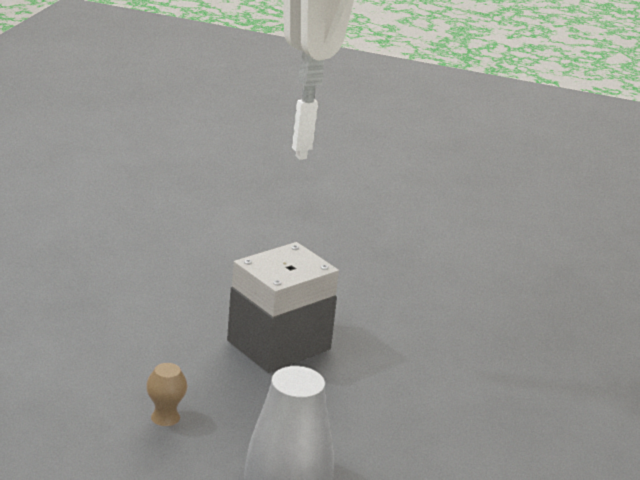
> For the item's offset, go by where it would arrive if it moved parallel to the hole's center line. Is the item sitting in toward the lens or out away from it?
in

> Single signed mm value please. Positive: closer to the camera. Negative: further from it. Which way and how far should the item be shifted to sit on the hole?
-2
